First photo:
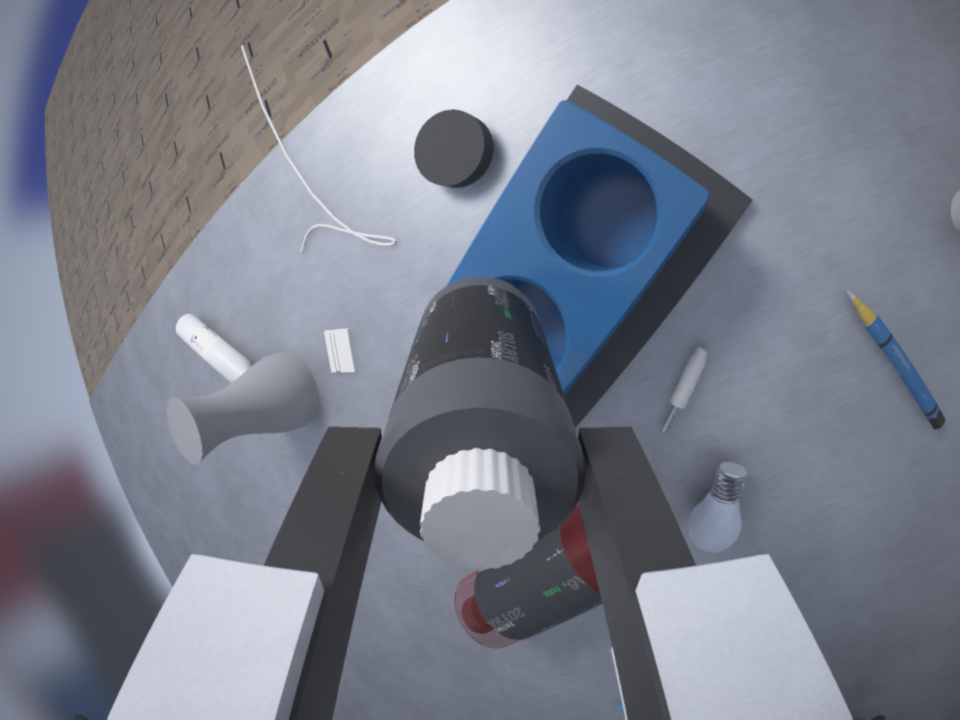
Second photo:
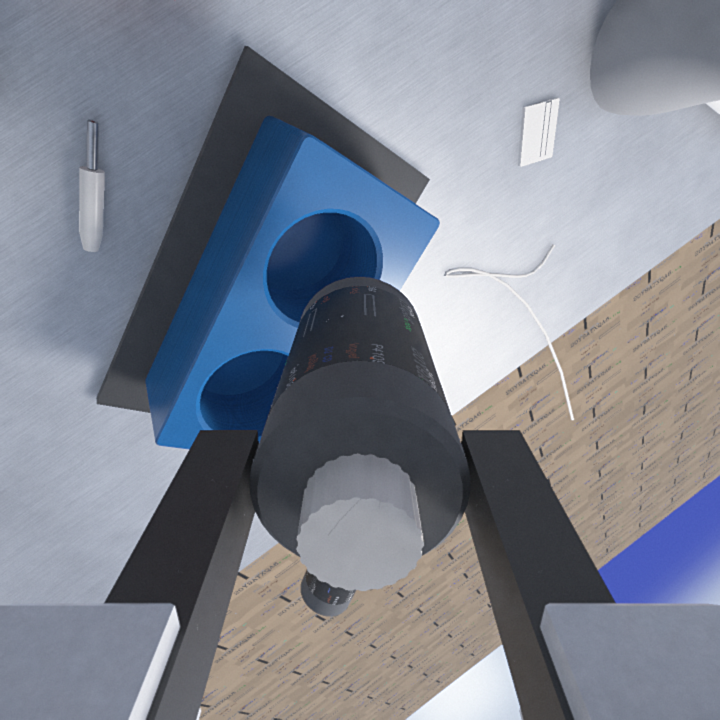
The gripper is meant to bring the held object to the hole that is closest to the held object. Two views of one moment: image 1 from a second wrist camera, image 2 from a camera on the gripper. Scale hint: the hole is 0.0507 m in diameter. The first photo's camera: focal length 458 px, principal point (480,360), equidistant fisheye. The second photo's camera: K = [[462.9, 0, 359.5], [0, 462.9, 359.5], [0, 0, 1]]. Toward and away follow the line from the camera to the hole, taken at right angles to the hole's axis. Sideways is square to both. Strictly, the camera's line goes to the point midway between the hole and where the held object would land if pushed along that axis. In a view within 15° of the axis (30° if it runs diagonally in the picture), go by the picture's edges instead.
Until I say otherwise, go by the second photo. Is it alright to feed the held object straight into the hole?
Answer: Not yet. Swing the held object's back end 14° to the right and 24° away from the viewer, pivoting on its leading end. Shift the held object 6.6 mm to the right and 5.2 mm toward the viewer. Then push it straight in.
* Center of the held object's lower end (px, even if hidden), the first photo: (479,333)
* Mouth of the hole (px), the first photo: (511,335)
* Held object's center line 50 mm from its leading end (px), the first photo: (479,400)
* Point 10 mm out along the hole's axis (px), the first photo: (502,339)
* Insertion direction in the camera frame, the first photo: [0.43, -0.23, 0.87]
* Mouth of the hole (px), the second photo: (326,273)
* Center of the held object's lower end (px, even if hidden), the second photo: (360,334)
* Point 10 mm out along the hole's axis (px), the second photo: (335,283)
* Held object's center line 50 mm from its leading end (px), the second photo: (360,403)
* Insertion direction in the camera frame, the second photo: [-0.43, -0.53, 0.73]
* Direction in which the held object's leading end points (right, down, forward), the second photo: [0.00, -0.43, 0.90]
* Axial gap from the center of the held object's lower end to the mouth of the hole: 38.1 mm
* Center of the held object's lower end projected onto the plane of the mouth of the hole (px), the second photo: (322,292)
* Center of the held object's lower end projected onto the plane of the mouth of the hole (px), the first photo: (516,318)
